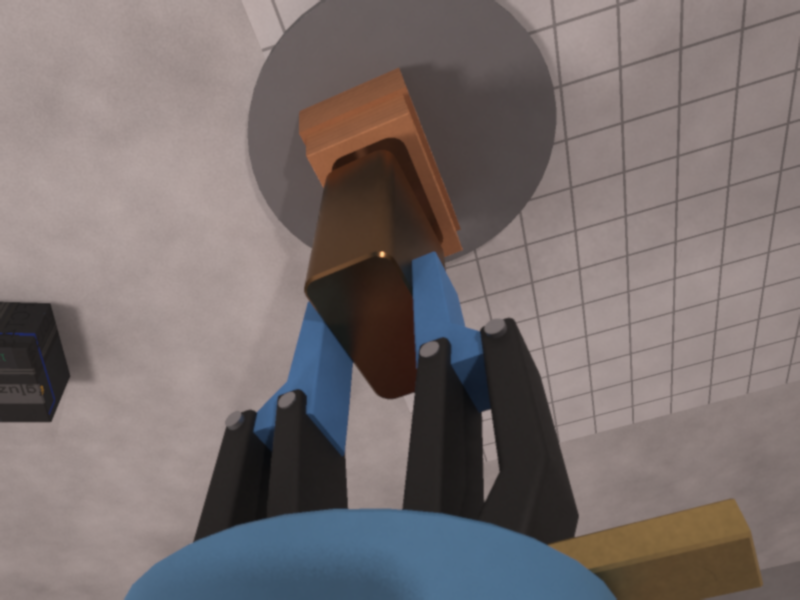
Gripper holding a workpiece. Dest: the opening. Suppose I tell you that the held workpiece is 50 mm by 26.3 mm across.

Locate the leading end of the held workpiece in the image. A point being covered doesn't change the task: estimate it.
(386, 218)
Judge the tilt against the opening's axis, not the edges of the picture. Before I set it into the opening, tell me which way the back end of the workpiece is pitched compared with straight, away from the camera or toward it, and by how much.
Toward the camera by 3°
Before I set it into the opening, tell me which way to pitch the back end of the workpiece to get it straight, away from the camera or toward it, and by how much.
Away from the camera by 3°
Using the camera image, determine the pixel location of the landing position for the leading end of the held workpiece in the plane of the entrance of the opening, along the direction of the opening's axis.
(384, 206)
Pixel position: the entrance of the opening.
(390, 207)
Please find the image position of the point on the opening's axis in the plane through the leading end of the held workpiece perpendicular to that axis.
(392, 219)
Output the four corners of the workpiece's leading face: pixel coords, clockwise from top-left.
(323, 176), (388, 146), (445, 257), (385, 280)
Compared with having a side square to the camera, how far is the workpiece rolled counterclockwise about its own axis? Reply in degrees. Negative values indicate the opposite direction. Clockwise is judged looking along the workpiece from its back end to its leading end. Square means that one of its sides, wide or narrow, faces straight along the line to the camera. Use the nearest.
27
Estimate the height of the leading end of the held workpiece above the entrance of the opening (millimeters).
8.9 mm
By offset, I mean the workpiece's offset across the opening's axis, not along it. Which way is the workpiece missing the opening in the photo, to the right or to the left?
It's missing it to the left.
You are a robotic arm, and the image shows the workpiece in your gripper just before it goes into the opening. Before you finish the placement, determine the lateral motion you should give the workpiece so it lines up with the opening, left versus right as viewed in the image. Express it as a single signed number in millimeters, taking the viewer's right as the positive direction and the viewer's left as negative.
+2.0 mm
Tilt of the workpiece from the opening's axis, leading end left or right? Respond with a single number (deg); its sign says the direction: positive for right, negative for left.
6
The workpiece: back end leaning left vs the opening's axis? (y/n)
Yes
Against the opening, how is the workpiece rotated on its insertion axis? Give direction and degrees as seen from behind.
Anticlockwise 4°
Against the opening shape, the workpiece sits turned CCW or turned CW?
CCW
